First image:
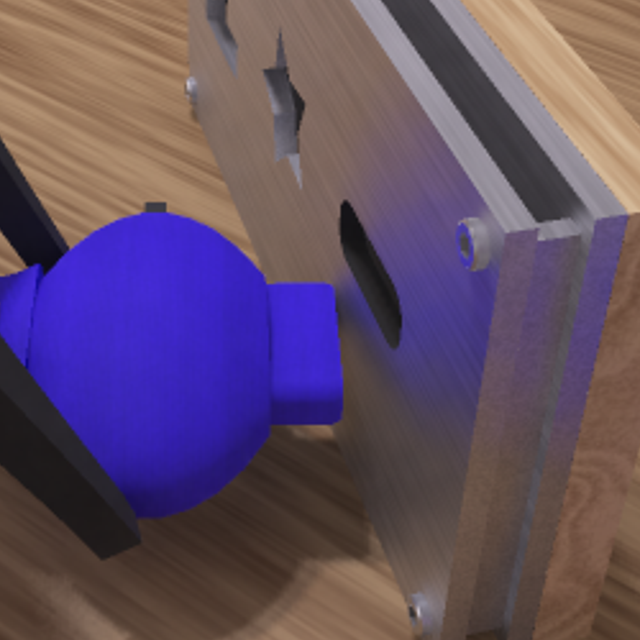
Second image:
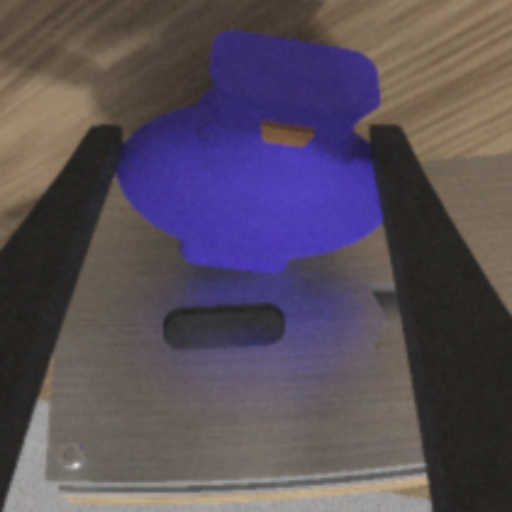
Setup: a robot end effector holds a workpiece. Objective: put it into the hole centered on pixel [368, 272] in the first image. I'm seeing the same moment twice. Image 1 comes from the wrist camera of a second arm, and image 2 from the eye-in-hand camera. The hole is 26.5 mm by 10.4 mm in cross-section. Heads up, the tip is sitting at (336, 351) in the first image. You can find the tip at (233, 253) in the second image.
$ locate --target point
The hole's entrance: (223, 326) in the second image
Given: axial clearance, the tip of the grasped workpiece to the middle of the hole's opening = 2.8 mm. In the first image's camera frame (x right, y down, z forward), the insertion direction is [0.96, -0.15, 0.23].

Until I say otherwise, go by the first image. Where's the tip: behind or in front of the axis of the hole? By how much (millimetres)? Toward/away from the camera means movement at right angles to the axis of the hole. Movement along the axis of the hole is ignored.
behind, 13.2 mm

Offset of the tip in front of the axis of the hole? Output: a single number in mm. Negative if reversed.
-13.2

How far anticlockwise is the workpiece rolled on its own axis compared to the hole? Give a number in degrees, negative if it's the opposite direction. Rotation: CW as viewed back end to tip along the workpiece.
-4

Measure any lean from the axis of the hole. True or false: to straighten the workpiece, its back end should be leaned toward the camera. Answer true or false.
true

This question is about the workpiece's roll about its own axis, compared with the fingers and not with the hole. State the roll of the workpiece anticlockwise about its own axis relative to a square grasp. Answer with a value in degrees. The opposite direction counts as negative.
0

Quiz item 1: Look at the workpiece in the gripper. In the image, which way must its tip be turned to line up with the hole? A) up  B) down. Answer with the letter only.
A

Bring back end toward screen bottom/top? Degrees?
Toward screen bottom, 8°
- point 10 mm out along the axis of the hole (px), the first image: (299, 283)
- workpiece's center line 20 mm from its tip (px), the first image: (200, 353)
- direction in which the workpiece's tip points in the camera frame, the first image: [1.00, -0.01, 0.04]
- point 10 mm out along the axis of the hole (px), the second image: (220, 306)
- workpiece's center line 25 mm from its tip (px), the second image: (255, 189)
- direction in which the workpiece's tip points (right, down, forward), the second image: [-0.20, 0.69, 0.69]
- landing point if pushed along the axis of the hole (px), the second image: (233, 259)
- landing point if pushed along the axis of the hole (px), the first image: (355, 348)

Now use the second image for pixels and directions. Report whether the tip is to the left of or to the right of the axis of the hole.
right

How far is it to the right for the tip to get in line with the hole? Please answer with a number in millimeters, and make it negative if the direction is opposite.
-4.1
